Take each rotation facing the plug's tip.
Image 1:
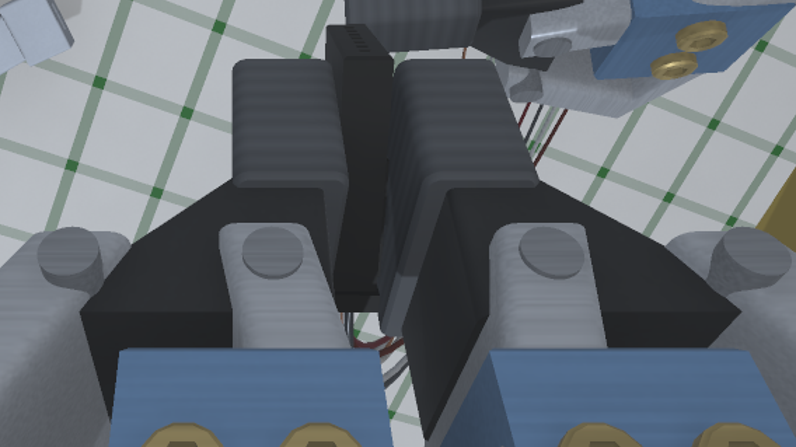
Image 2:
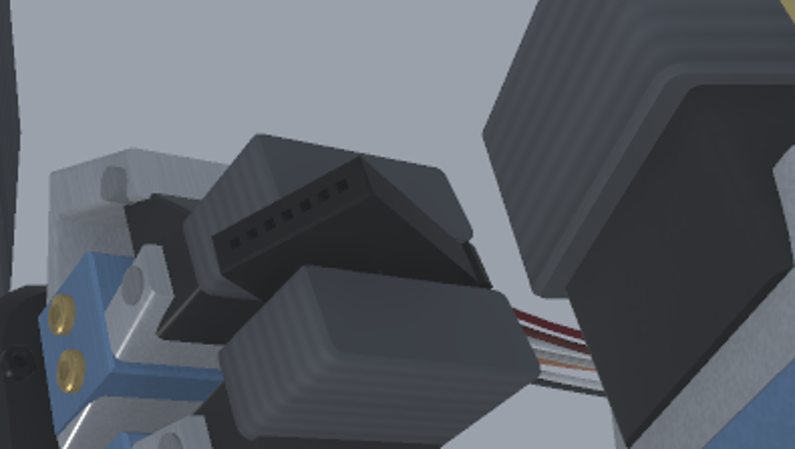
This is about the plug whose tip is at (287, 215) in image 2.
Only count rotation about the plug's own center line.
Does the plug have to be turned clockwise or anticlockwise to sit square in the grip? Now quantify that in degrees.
2° anticlockwise
